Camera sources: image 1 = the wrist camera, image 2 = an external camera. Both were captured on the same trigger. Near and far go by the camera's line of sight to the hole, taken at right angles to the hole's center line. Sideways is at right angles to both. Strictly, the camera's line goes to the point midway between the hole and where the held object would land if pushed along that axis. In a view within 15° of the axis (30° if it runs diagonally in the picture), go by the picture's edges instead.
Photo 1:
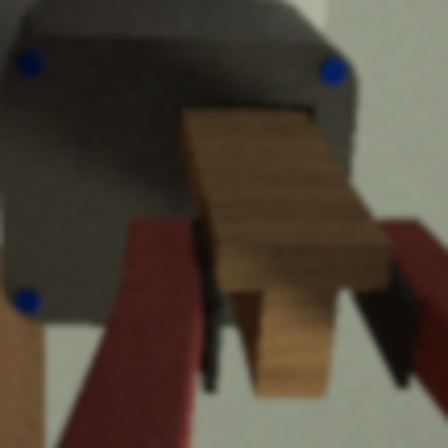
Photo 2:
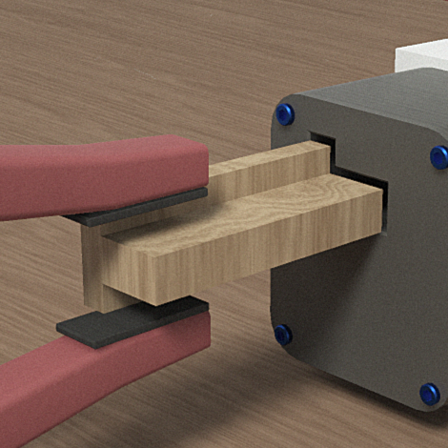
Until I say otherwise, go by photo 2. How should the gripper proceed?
Shift the grasped object 0.6 mm up in the image. Then guide it straight in.
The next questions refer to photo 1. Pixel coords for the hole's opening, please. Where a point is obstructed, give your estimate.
[243, 169]
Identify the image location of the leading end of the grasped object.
[240, 168]
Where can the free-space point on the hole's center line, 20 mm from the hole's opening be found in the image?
[259, 207]
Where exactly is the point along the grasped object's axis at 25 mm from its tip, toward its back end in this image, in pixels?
[258, 217]
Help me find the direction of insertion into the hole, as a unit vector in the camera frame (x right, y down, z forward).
[-0.03, -0.16, 0.99]
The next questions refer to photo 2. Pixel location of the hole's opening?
[345, 196]
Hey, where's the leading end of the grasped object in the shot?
[344, 199]
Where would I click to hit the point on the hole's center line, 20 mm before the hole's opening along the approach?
[282, 214]
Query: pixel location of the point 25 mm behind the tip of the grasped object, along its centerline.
[264, 223]
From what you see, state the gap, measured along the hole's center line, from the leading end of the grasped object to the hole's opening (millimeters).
0.2 mm
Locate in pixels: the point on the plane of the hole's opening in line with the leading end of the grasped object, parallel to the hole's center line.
[345, 199]
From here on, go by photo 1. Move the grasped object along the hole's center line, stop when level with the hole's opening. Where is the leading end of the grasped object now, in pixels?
[240, 168]
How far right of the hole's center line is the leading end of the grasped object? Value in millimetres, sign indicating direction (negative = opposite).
-0.6
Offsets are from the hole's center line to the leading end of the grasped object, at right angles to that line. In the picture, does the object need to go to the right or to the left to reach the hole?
It needs to go to the right.
